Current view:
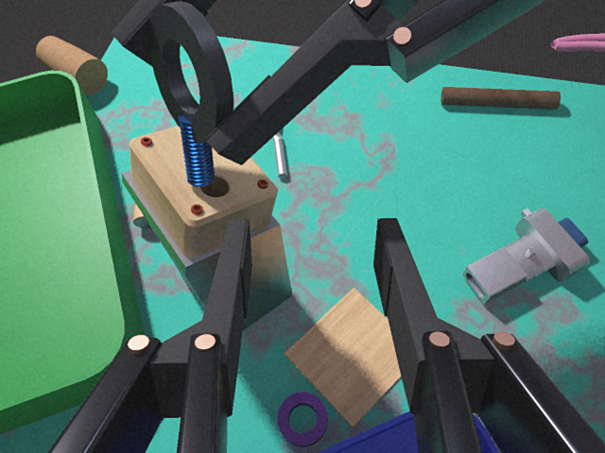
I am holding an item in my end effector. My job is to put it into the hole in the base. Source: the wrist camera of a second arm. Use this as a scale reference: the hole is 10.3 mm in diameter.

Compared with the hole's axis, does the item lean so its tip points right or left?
Right
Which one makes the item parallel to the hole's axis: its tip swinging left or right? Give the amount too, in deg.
Left, 9°
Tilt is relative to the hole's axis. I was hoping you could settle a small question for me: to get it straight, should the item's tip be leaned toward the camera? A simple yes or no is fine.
No
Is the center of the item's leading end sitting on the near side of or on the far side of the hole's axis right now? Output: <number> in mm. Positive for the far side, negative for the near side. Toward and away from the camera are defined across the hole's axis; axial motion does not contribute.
-0.3
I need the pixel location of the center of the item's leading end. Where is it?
(201, 179)
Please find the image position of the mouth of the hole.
(215, 185)
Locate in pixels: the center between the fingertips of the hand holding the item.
(177, 101)
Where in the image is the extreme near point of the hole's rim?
(214, 196)
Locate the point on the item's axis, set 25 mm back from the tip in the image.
(194, 116)
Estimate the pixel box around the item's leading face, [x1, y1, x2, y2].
[187, 171, 214, 187]
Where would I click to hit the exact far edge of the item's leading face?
(202, 171)
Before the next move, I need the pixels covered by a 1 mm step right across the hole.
2.8
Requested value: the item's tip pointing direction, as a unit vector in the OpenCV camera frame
[-0.04, 0.77, 0.64]
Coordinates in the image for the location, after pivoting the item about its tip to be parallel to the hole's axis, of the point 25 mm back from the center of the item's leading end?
(206, 124)
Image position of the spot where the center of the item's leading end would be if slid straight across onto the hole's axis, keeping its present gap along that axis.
(215, 180)
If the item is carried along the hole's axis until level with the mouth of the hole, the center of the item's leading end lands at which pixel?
(200, 184)
